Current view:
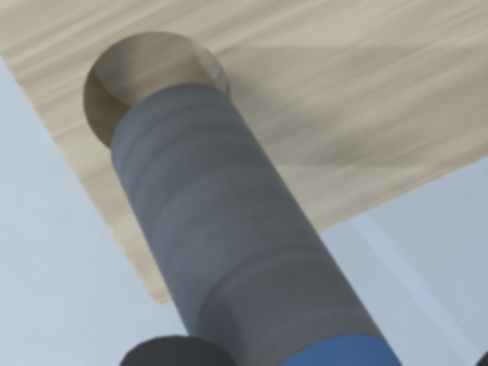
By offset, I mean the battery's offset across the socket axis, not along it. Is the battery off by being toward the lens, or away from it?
Away from the lens, 2.5 mm.

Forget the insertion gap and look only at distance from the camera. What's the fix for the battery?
Move it toward the camera.

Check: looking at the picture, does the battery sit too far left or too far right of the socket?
Too far right

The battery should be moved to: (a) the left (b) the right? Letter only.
a

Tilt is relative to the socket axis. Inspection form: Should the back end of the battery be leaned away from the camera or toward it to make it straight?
The back end should be leaned 11° toward the camera.

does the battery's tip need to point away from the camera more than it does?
yes

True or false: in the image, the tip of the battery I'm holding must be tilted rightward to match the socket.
True
